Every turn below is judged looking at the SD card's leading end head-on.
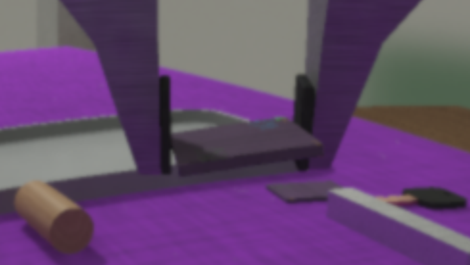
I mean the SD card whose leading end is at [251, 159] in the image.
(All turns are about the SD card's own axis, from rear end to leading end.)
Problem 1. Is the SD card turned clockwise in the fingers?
no
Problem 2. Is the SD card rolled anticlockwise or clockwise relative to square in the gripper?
anticlockwise
